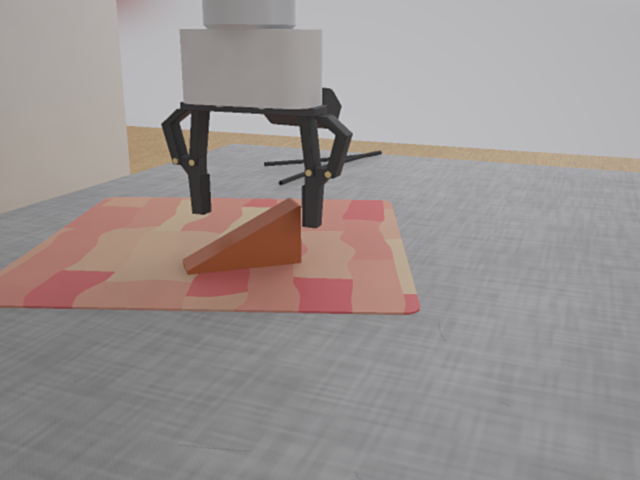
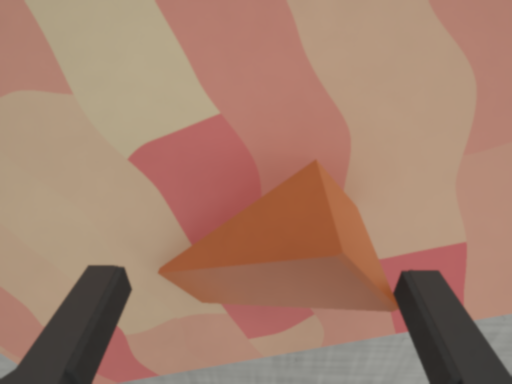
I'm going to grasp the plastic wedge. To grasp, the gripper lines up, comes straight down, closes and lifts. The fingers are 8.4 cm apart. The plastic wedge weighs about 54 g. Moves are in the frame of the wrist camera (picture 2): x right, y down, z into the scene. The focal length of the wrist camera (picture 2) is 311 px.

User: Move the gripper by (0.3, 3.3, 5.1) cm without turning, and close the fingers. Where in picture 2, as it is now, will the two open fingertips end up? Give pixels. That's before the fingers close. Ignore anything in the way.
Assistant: (177, 317) and (353, 320)

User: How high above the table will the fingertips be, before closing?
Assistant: 0.9 cm

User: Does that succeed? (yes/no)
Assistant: no

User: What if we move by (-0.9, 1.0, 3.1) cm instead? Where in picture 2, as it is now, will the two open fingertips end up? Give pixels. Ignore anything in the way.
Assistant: (137, 282) and (340, 285)

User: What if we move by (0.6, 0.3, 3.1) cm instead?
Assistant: (172, 264) and (376, 267)

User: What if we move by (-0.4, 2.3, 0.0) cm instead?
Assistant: (116, 349) and (383, 354)
